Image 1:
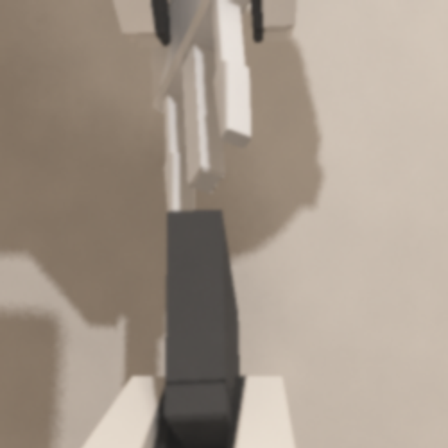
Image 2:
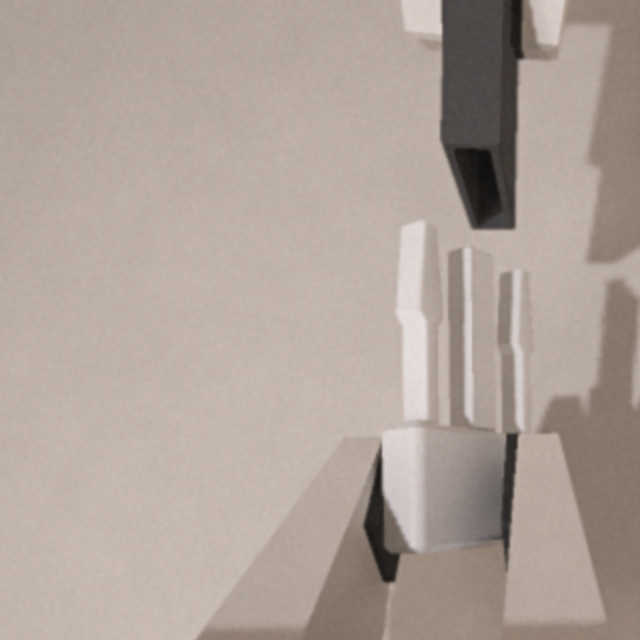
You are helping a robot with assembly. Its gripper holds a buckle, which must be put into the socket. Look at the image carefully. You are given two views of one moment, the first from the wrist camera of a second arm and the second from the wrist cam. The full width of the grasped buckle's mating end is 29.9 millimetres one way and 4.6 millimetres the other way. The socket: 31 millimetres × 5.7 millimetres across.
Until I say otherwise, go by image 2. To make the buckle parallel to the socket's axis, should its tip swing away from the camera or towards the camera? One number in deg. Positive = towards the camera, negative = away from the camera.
2

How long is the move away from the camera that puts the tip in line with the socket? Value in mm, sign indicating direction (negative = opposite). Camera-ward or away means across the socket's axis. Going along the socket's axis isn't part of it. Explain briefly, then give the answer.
Image 2: tip at (471, 252), socket at (483, 193)
Image 1: tip at (206, 182), socket at (207, 267)
Let g be the gap along the axis, d the offset away from image 2's camera, and s the offset to the right in image 2
s ≈ -1.8 mm
In image 2 it looks 8.9 mm out along the axis: 0.92 g + 0.39 d = 8.9
In image 1 it looks 15.0 mm out along the axis: 0.84 g - 0.53 d - 0.13 s = 15.0
Solving: g = 12.9 mm, d = -7.5 mm
Answer: 7.5

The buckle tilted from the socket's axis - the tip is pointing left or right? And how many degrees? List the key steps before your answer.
Tip at (471, 252)
30 mm back along its center line: (473, 439)
If it were straight, that would be at (466, 439)
The difference has a component of 6.7 px right
At about 6.34 px/mm, that's 6.7 / 6.34 = 1.1 mm
Its tail end leans asin(1.1 / 30) = 2° that way, so its tip points left
Answer: 2 degrees left

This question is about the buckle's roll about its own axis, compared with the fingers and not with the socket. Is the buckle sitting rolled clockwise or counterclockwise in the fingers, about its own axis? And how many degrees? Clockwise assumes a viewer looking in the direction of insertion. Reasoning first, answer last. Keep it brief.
Across its tip, its midline runs from (459, 255) to (482, 249)
Square in the fingers, that would run from (456, 252) to (485, 252)
So it's rolled about 31° counterclockwise
Answer: 31 degrees counterclockwise

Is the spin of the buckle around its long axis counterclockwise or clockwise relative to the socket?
Counterclockwise

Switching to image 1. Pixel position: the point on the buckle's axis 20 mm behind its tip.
(201, 94)

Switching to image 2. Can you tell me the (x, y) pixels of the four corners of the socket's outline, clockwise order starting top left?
(452, 147), (490, 148), (506, 228), (477, 227)

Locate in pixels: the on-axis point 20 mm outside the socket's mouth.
(480, 309)

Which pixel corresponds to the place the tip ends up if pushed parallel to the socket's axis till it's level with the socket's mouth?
(472, 172)

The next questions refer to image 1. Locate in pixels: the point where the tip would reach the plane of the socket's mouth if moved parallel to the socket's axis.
(207, 243)

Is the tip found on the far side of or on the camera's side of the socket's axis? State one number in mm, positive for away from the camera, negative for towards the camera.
-7.7

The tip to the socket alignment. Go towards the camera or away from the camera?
Away
